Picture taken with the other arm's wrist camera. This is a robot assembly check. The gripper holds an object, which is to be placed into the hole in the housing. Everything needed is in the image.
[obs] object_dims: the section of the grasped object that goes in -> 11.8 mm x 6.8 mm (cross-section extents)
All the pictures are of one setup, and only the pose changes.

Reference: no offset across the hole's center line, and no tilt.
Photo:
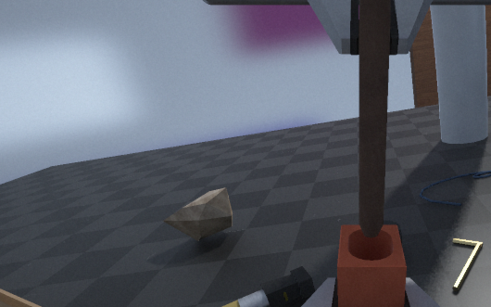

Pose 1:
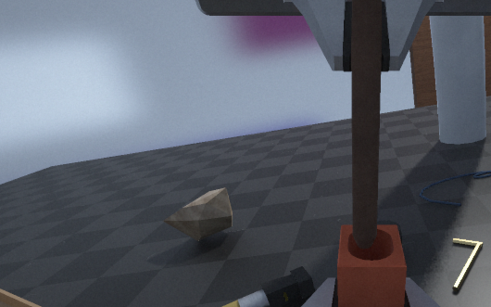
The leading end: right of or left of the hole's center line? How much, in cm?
Left, 0.2 cm
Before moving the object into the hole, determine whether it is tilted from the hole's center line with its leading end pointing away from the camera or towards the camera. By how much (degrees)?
Towards, 0.1°
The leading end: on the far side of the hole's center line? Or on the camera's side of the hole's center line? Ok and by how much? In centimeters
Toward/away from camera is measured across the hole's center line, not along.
0.0 cm
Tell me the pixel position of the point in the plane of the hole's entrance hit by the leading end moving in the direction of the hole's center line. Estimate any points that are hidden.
(364, 242)

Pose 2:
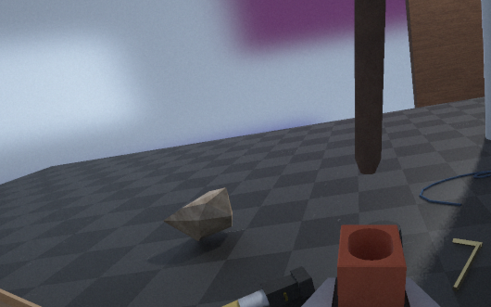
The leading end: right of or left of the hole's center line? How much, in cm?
Left, 0.1 cm
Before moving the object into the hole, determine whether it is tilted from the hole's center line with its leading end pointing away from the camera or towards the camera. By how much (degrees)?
0.0°
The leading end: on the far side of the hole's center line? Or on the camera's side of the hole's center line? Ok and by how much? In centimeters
Far side, 0.1 cm
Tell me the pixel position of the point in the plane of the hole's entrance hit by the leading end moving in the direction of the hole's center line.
(366, 240)

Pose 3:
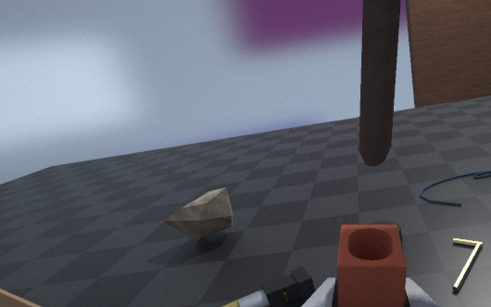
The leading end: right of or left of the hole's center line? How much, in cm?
Right, 0.1 cm
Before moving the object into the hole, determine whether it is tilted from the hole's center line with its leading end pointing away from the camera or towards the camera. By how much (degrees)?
Towards, 1.2°
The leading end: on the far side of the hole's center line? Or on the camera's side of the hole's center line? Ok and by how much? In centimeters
Far side, 0.4 cm
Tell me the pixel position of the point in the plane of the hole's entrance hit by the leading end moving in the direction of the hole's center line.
(373, 236)

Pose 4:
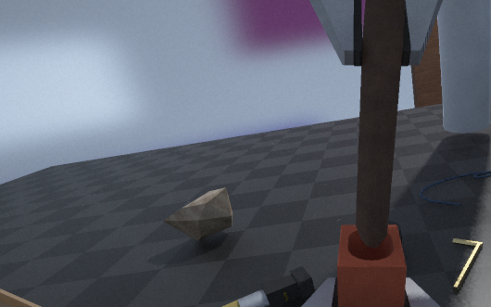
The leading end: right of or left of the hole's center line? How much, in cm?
0.0 cm
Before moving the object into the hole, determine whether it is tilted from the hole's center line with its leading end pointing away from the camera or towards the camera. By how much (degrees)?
Away, 0.1°
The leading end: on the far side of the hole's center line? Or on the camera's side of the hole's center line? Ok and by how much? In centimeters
Camera's side, 0.1 cm
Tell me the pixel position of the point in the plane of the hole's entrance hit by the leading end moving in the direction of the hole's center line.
(370, 245)

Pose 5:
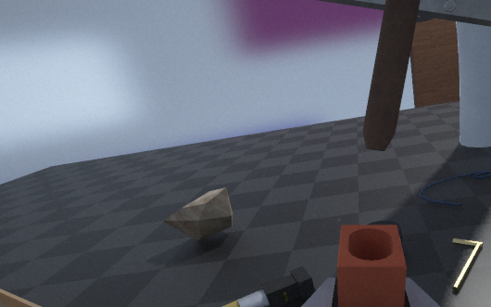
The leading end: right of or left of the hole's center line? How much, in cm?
Right, 0.1 cm
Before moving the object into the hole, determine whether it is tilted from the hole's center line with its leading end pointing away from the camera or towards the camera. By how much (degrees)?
Towards, 18.0°
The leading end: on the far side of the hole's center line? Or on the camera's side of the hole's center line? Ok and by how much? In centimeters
Camera's side, 0.6 cm
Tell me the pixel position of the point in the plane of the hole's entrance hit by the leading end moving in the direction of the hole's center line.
(372, 255)

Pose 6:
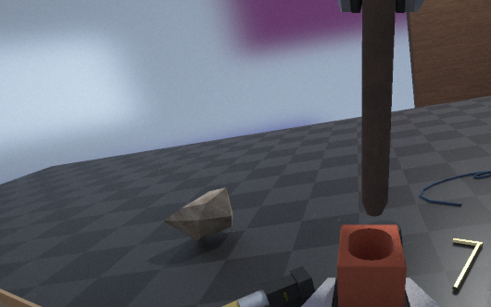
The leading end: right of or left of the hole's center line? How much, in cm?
Right, 0.1 cm
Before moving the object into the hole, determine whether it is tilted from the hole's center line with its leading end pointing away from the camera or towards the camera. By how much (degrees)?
Away, 0.2°
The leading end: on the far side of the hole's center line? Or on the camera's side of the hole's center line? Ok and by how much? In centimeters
Camera's side, 0.3 cm
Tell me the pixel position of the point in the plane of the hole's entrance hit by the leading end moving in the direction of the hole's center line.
(373, 248)

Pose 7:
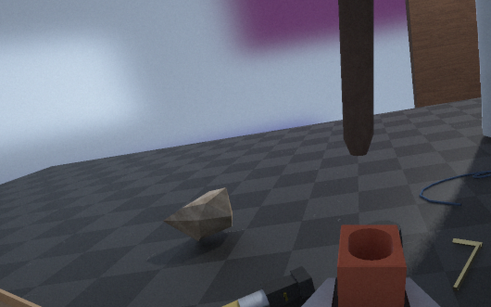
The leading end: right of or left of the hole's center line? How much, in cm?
Left, 0.3 cm
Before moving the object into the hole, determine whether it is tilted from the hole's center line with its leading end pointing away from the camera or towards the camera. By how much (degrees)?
Away, 0.1°
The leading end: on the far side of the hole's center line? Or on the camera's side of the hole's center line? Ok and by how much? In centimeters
Camera's side, 0.4 cm
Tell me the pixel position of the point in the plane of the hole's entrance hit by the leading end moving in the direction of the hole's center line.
(359, 250)
